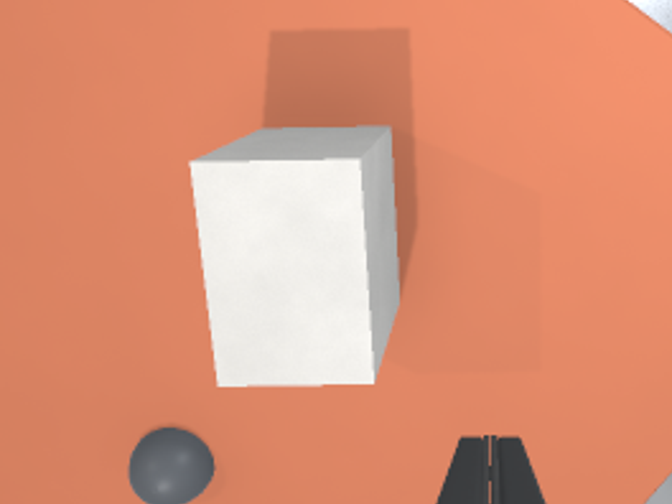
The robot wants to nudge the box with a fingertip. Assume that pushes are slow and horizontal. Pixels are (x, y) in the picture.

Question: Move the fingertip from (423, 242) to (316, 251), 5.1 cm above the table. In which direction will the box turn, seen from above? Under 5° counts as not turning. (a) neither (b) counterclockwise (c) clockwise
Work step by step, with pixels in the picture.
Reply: In the picture, it goes mostly left.
The center of mass is at (312, 243). Projected to the push's height, it's at (307, 250).
The push's line passes through the center of mass.
Pushing left, through the center of mass, slides it with almost no turn.
Answer: a
